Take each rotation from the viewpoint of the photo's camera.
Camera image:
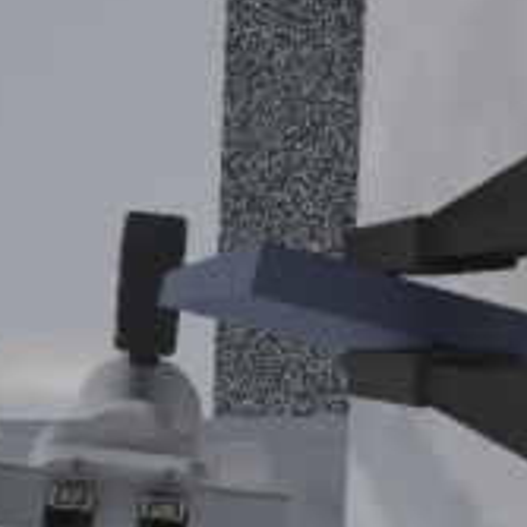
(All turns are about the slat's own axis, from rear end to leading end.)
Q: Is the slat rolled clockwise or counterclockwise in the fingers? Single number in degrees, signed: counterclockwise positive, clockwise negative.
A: -15.1
